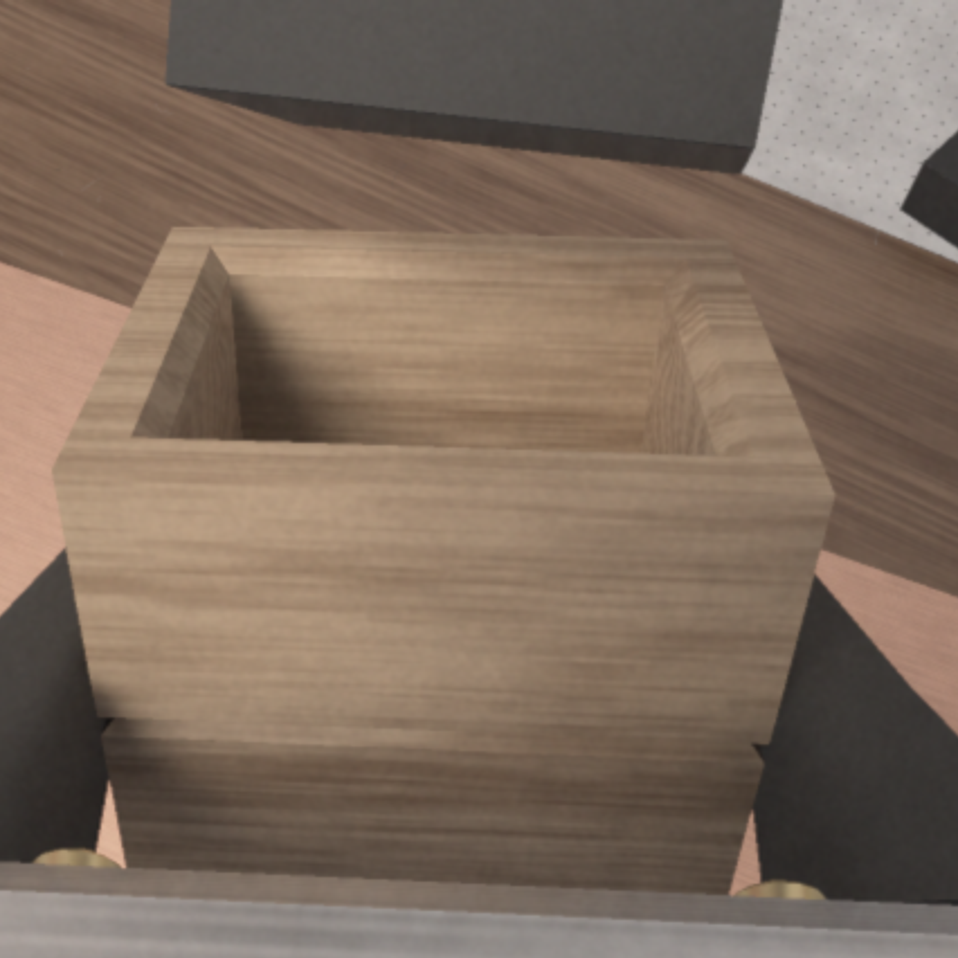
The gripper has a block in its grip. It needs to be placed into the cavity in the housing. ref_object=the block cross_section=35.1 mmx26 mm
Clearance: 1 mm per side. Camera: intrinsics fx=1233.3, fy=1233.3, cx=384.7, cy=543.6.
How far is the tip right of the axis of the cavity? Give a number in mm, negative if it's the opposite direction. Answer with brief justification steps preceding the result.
Tip at (483, 135), cavity at (443, 336)
Gap along the axis ≈ 15.2 mm
Pushed straight in, it lands at (472, 337)
Its miss has a component of 29.7 px right
Scale that way ≈ 13.31 px/mm
Offset = 29.7 / 13.31 = 2.2 mm
Answer: 2.2

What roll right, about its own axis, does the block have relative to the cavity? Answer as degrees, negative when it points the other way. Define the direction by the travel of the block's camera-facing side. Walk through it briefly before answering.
Across its tip, its midline runs from (240, 108) to (747, 164)
Matched to the cavity, that would run from (226, 102) to (739, 167)
So it's rolled about 12° left
Answer: -12

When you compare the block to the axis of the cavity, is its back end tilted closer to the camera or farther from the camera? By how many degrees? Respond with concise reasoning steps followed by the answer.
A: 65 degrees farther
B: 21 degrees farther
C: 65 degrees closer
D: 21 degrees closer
If it were straight, the block would be seen about 72° from end-on
It's seen about 93° from end-on
Its back end leans 93 - 72 = 21° farther from the camera, so its tip points closer to the camera
Answer: B

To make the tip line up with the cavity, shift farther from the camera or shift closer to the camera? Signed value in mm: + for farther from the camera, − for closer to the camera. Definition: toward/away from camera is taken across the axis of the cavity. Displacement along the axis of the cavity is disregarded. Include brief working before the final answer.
Tip at (483, 135), cavity at (443, 336)
Gap along the axis ≈ 15.2 mm
Pushed straight in, it lands at (472, 337)
Its miss has a component of 0.3 px closer to the camera
Scale that way ≈ 6.08 px/mm
Offset = 0.3 / 6.08 = 0.0 mm
Answer: 0.0

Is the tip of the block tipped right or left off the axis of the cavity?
left

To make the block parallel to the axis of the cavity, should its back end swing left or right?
left
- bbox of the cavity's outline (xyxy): [161, 254, 723, 441]
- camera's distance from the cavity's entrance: 9.4 cm
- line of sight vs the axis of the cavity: 63 degrees
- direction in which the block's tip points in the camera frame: [-0.12, 0.96, 0.26]
